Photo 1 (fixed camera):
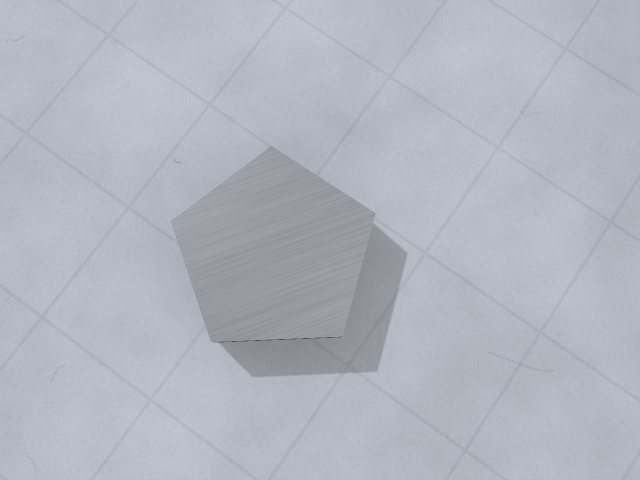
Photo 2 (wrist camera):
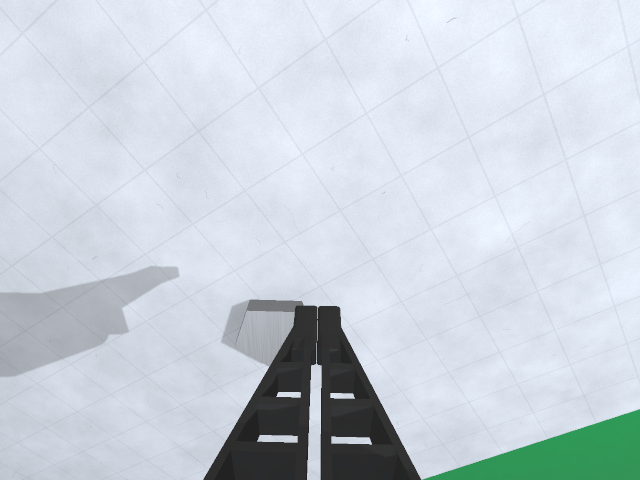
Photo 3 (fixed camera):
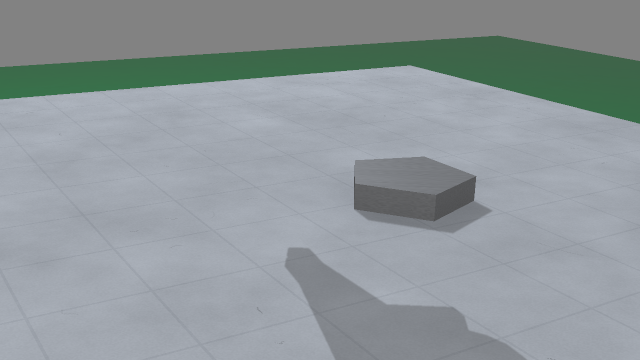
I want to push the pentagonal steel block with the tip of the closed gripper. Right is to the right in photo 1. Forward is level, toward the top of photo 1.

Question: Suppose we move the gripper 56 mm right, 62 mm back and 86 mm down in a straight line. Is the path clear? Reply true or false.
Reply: true
